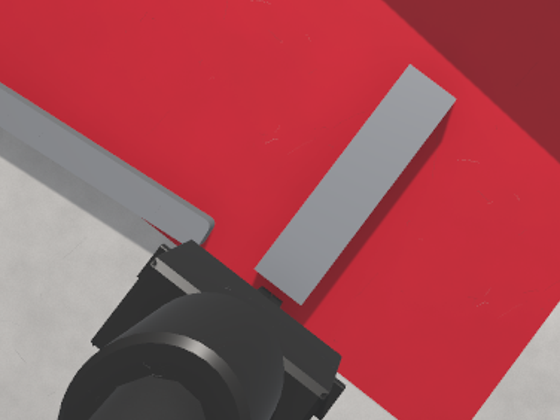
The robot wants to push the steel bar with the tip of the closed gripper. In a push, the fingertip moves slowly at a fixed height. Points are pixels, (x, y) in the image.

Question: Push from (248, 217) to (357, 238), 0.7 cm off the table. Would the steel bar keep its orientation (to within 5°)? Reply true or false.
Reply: false
